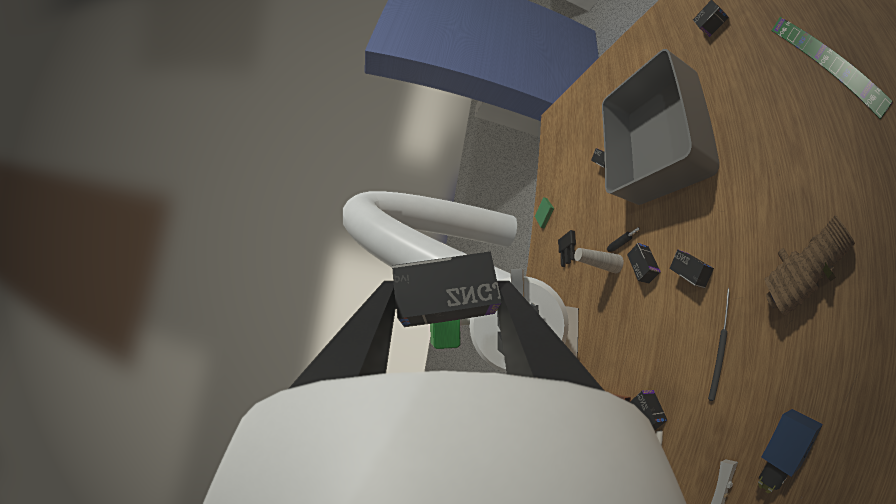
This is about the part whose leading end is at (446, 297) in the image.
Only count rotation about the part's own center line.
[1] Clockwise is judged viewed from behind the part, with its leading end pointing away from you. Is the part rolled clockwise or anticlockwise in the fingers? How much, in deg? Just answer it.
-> 9° anticlockwise

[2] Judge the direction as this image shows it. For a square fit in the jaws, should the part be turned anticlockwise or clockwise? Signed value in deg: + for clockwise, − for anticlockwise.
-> +9

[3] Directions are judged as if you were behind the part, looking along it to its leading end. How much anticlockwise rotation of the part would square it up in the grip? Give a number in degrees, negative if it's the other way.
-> -9

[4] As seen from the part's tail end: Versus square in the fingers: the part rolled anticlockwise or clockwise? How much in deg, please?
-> 9° anticlockwise
